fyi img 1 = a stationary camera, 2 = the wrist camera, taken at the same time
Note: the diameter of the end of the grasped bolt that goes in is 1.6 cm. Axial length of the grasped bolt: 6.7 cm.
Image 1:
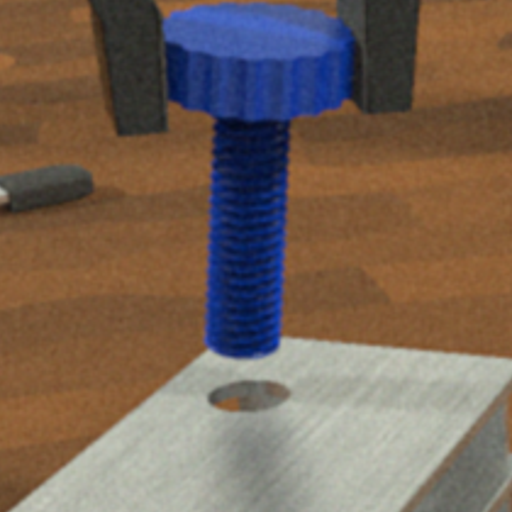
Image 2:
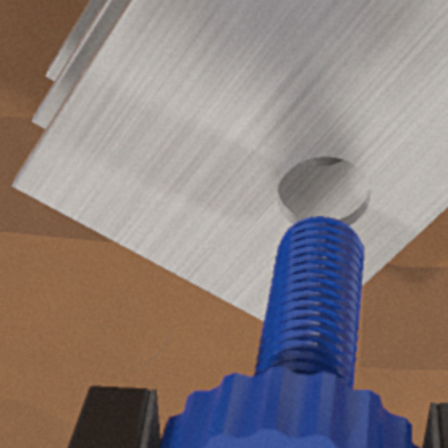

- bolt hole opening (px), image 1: (249, 395)
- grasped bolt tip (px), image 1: (242, 344)
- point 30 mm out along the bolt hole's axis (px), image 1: (238, 256)
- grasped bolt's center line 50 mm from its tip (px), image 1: (252, 113)
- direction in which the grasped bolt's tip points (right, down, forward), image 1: [-0.03, 0.92, 0.38]
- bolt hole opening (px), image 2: (323, 196)
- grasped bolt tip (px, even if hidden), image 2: (321, 251)
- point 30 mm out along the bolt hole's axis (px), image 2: (326, 308)
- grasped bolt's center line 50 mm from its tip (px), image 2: (294, 444)
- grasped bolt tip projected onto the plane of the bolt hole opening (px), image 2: (320, 219)
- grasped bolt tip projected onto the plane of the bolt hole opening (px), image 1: (245, 386)
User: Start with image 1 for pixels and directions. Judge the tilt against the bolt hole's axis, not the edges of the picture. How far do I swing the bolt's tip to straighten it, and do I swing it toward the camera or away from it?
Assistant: 5°, toward the camera
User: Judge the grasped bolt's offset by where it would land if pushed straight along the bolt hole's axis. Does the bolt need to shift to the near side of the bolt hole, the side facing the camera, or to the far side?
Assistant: near
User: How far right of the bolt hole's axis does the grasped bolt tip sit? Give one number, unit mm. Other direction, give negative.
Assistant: -1
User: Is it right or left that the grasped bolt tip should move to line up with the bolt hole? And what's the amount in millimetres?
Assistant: right, 1 mm
